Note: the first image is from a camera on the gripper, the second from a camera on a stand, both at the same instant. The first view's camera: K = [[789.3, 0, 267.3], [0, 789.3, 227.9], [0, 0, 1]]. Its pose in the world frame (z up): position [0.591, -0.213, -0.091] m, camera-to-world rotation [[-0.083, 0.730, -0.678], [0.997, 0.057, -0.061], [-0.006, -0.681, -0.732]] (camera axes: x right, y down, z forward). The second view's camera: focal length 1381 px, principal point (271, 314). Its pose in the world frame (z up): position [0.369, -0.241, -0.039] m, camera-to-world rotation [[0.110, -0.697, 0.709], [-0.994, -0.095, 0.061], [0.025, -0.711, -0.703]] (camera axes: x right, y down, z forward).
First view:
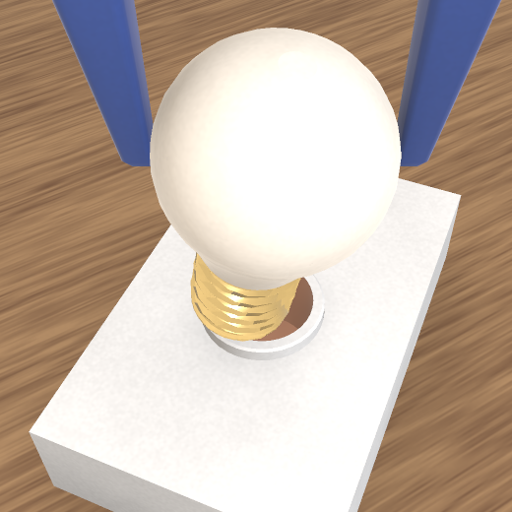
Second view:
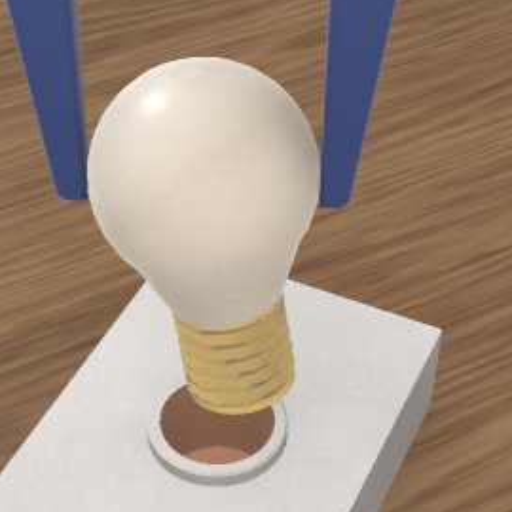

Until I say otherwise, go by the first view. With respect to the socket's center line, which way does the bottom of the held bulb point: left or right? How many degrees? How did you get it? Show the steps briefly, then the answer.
Bottom at (239, 297)
50 mm back along its center line: (293, 80)
If it were straight, that would be at (226, 39)
The difference has a component of 65.1 px right
At about 8.54 px/mm, that's 65.1 / 8.54 = 7.6 mm
Its back end leans asin(7.6 / 50) = 9° that way, so its bottom points left
Answer: Left, 9 degrees

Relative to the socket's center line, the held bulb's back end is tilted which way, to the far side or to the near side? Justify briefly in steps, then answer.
Bottom at (239, 297)
50 mm back along its center line: (293, 80)
If it were straight, that would be at (226, 39)
The difference has a component of 35.4 px to the near side
At about 5.01 px/mm, that's 35.4 / 5.01 = 7.1 mm
Its back end leans asin(7.1 / 50) = 8° that way, so its bottom points to the far side
Answer: Near side

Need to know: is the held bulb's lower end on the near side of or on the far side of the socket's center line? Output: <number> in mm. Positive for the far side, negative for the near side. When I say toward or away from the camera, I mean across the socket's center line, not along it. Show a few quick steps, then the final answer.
The first view: bottom at (239, 297), socket at (262, 298)
The second view: bottom at (242, 381), socket at (217, 419)
Let g be the gap along the axis, d the offset away from the first view's camera, and s the offset to the right in the first view
s ≈ -3.8 mm
In the first view it looks 0.3 mm out along the axis: 0.61 g + 0.79 d + 0.02 s = 0.3
In the second view it looks 5.8 mm out along the axis: 0.66 g - 0.75 d + 0.01 s = 5.8
Solving: g = 5.0 mm, d = -3.4 mm
Answer: -3.4
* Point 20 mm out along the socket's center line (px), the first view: (260, 219)
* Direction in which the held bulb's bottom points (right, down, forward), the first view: [-0.15, 0.57, 0.81]
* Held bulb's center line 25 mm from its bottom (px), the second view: (217, 245)
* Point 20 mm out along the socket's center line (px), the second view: (217, 327)
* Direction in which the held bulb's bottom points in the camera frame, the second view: [0.13, 0.80, 0.59]
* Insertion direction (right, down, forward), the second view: [-0.02, 0.71, 0.70]
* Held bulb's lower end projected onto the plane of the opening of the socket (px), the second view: (242, 403)
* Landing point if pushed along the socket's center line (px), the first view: (240, 315)

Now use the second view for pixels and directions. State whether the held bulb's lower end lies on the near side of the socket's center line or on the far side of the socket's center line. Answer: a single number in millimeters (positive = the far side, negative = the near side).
3.4

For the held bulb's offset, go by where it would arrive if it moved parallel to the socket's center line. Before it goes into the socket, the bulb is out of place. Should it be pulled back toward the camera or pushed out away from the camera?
Pulled back
